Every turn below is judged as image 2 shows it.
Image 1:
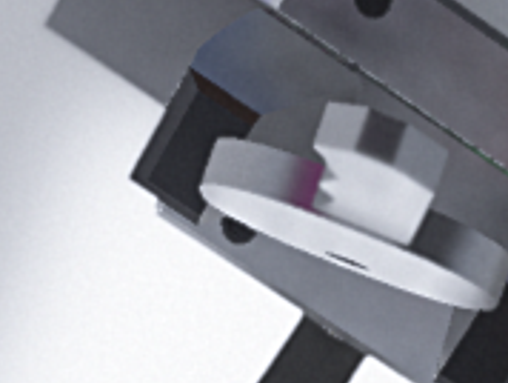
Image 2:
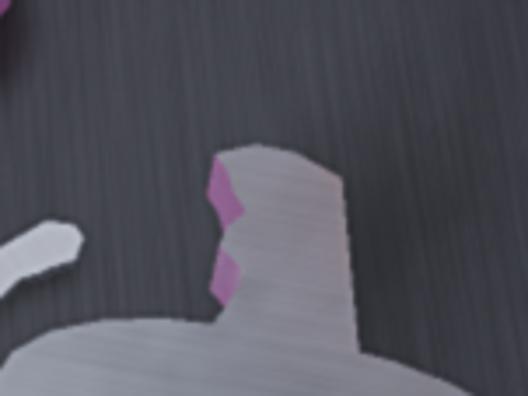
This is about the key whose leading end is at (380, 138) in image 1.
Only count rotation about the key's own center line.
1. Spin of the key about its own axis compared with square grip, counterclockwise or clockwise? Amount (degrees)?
clockwise, 12 degrees
